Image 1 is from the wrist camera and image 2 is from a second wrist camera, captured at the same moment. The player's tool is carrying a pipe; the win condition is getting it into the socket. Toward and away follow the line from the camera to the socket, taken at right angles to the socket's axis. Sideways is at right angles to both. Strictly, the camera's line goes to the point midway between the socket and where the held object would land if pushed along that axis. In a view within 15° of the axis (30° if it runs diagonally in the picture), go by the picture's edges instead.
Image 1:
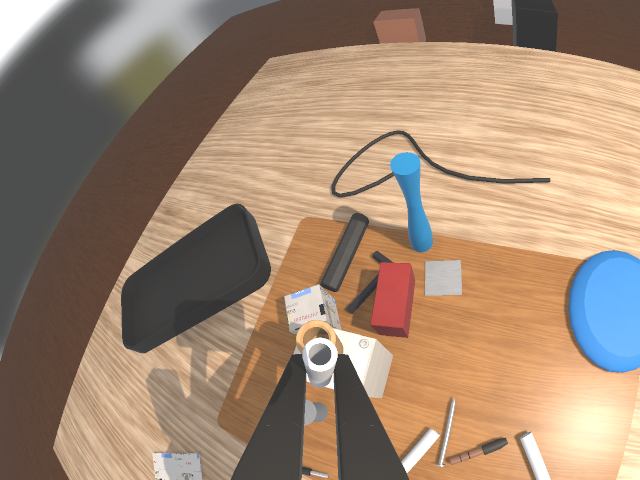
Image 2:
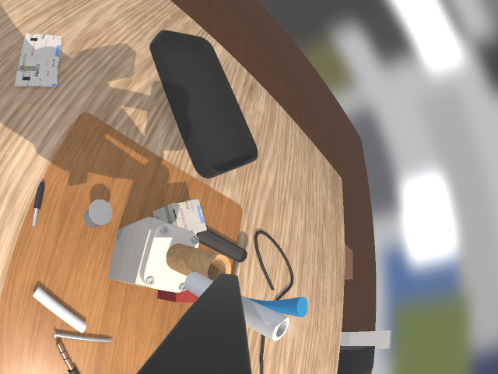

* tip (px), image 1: [319, 376]
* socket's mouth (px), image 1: [315, 339]
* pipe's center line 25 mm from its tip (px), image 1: [319, 369]
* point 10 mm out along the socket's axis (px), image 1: [312, 336]
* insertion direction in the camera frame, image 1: [0.15, 0.45, 0.88]
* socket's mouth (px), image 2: [218, 271]
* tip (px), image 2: [193, 281]
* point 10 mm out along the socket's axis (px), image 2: [229, 274]
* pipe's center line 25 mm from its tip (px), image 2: [224, 299]
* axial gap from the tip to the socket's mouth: 3.0 mm
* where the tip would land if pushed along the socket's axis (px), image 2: [190, 280]
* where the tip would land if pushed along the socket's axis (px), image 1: [320, 376]
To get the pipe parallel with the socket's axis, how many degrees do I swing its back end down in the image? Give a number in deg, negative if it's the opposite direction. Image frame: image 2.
-6
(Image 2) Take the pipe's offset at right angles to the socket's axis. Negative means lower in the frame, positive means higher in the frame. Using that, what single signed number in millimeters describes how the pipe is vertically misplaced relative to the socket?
-10.9 mm
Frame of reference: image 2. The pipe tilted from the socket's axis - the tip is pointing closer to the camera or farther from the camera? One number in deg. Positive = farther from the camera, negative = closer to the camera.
-9
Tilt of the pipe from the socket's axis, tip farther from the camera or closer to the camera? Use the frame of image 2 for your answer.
closer
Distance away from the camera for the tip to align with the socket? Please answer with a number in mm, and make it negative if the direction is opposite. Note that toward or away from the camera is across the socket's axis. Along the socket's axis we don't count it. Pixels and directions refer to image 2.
16.8
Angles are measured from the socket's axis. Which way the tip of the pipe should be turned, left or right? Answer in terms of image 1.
It should be turned to the right.
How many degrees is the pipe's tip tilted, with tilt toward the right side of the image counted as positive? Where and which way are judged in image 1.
-9°
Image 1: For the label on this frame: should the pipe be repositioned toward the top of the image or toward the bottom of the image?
Top
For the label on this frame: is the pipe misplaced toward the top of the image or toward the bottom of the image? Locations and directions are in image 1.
Bottom
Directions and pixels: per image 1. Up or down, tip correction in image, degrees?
Up 5°
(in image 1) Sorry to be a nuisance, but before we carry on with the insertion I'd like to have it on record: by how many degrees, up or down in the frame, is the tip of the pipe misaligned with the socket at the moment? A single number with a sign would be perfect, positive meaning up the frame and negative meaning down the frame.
-5°
